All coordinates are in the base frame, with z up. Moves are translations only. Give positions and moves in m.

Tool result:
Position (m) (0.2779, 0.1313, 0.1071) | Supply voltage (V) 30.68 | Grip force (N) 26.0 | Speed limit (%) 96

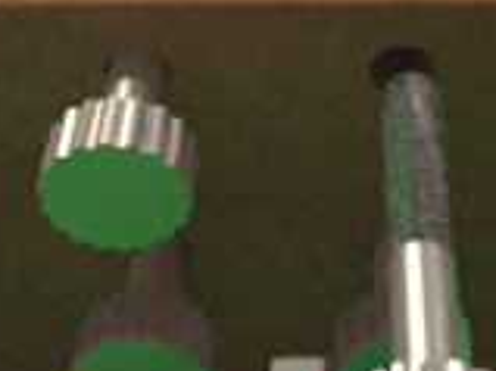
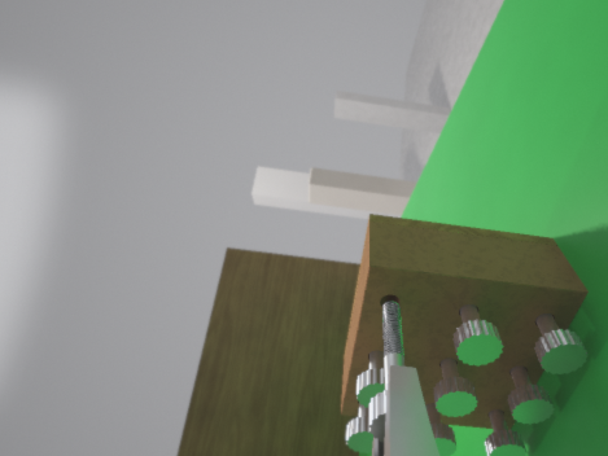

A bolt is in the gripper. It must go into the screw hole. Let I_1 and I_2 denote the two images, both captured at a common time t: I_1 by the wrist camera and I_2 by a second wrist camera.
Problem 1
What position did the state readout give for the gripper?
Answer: (0.2779, 0.1313, 0.1071)
